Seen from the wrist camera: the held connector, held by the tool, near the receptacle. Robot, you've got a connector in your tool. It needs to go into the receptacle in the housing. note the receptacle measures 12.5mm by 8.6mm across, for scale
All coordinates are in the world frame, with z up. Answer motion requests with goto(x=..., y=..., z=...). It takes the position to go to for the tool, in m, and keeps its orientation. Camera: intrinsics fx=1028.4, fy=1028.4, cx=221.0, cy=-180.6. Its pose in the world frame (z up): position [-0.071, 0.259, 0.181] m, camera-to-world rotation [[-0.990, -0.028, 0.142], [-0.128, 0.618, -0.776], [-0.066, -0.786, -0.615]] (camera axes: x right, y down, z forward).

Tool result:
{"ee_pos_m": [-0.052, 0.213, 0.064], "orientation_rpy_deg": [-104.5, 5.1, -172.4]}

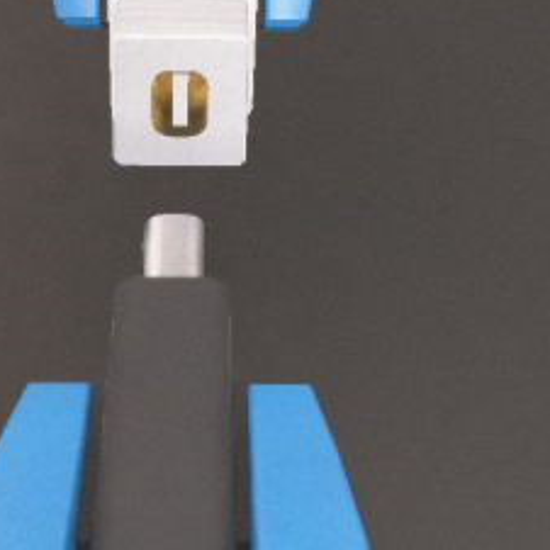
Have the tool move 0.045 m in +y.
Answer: goto(x=-0.052, y=0.258, z=0.064)

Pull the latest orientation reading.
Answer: [-104.5, 5.1, -172.4]

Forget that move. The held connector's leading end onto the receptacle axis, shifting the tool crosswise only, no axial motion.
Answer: goto(x=-0.052, y=0.213, z=0.064)
